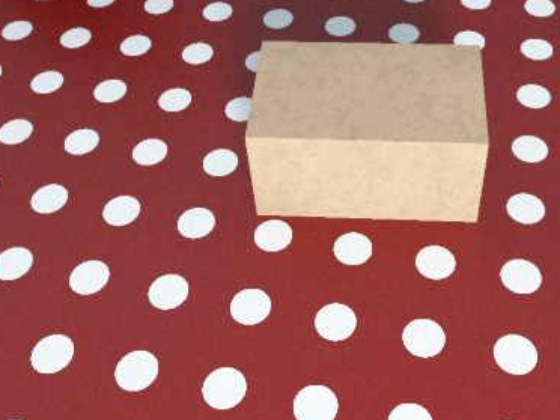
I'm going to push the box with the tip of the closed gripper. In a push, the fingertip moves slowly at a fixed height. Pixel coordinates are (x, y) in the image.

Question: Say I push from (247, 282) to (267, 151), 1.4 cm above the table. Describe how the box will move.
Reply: It slides, and turns clockwise by about 45° (seen from above).
